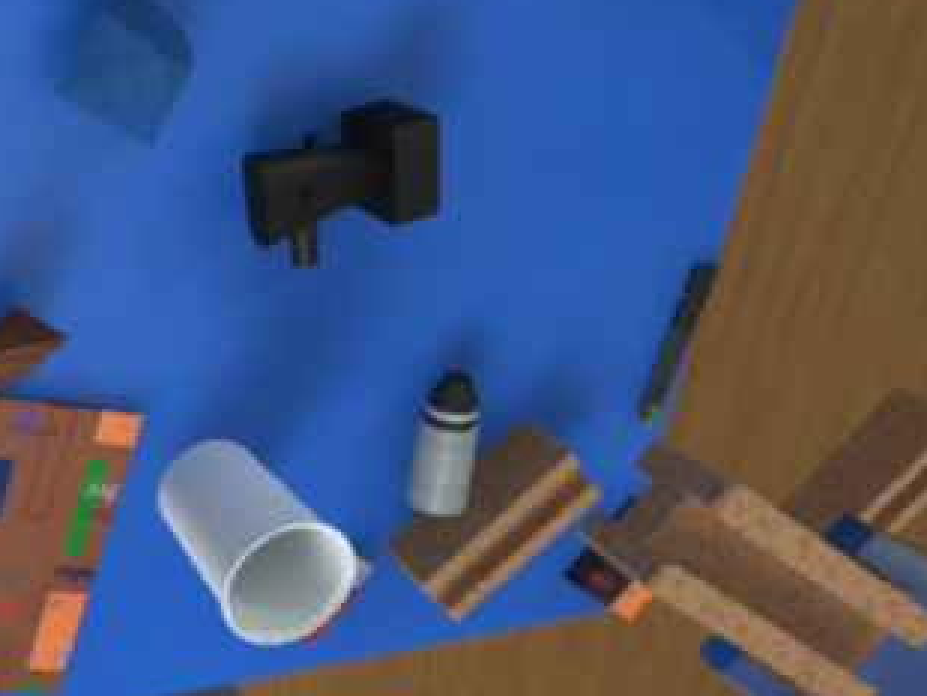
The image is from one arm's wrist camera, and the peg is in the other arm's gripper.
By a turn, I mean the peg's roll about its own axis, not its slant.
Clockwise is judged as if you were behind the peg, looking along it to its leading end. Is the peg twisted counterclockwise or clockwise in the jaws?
Clockwise
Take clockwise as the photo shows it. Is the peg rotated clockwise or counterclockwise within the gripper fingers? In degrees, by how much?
6.6 degrees counterclockwise
